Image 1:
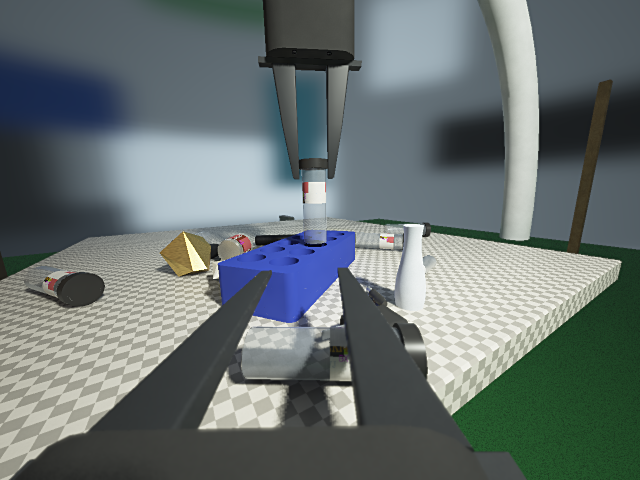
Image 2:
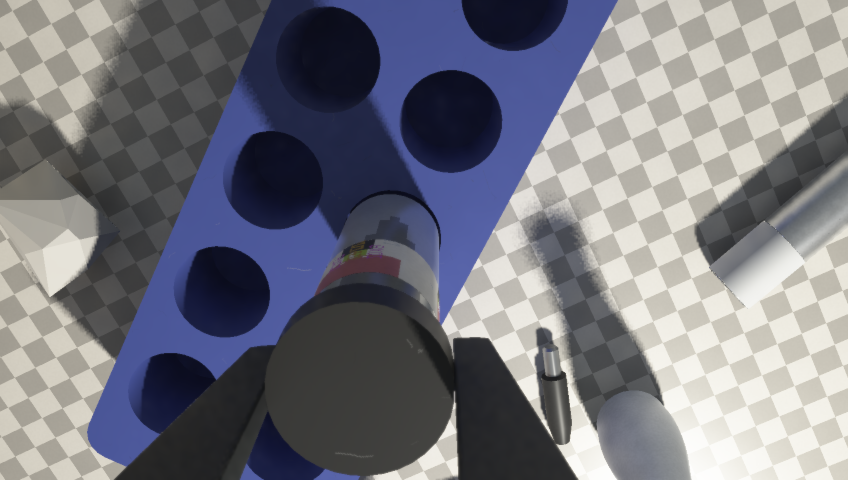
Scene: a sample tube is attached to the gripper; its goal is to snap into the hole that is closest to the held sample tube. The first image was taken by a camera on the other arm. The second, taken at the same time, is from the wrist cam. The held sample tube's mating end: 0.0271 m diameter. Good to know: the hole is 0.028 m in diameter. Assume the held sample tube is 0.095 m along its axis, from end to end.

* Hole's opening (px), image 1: (315, 244)
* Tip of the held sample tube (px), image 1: (315, 242)
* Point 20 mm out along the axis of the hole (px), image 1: (315, 228)
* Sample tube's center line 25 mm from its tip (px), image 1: (314, 221)
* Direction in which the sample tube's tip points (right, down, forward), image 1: [0.02, 0.98, 0.20]
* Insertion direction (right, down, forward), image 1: [0.02, 0.98, 0.20]
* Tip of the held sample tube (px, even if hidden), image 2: (390, 240)
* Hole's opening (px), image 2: (391, 238)
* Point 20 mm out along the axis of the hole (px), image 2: (387, 259)
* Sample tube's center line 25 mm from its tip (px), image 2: (385, 268)
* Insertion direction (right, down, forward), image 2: [0.02, -0.27, 0.96]
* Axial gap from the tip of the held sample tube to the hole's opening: 2.8 mm
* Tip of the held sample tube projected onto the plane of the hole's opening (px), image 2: (391, 238)
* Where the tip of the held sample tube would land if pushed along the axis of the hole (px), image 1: (315, 244)
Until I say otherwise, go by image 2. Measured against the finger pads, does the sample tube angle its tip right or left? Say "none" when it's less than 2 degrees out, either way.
none
